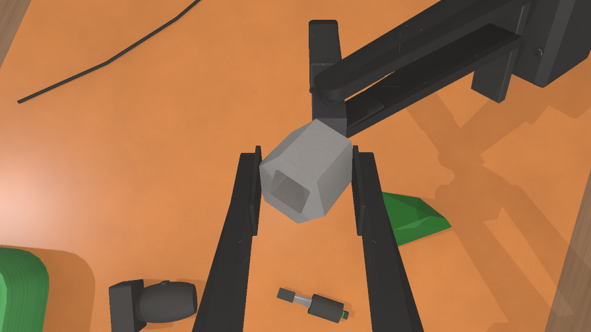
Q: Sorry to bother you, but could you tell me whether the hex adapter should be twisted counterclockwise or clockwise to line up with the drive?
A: Counterclockwise
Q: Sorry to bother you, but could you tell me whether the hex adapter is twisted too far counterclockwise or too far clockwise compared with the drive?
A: Clockwise
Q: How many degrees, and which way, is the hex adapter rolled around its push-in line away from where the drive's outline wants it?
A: 17° clockwise.
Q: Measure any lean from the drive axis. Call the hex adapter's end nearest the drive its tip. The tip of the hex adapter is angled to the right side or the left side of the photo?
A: It is angled to the right side.
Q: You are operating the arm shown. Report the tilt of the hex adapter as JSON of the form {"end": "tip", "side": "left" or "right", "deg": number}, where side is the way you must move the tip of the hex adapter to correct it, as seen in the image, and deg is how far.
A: {"end": "tip", "side": "left", "deg": 31}
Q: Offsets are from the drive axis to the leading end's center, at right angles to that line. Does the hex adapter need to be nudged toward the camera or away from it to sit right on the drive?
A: Away from it
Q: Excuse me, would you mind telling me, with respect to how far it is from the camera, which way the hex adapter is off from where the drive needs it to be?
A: Too near the camera
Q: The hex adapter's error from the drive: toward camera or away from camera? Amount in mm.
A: Toward camera, 1 mm.
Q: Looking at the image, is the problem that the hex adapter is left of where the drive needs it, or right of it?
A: It's left of it.
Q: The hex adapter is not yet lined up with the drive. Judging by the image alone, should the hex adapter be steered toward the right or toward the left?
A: Toward the right
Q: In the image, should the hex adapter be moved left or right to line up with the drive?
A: Right
